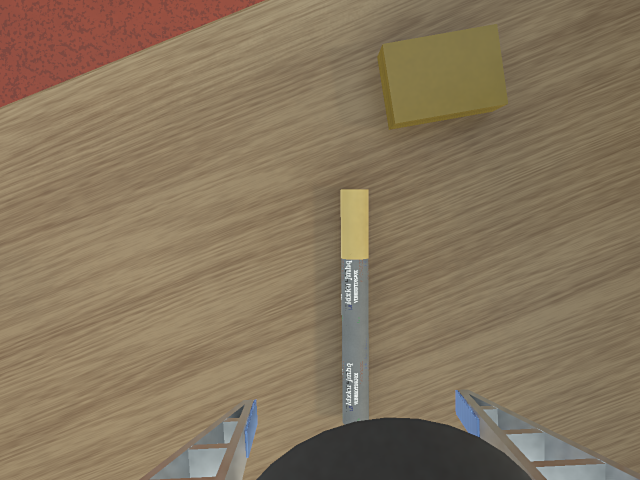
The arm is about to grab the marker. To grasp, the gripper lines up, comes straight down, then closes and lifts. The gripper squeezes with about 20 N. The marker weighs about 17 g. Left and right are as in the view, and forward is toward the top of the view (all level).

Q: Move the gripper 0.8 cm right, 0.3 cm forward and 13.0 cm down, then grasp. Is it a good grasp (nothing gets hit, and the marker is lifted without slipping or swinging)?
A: Yes.

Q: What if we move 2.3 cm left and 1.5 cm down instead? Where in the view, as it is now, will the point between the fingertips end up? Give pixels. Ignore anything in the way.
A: (287, 388)

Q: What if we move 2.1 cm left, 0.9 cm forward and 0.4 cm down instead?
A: (291, 374)

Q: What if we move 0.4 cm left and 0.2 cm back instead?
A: (343, 411)

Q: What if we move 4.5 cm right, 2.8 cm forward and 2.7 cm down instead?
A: (471, 302)
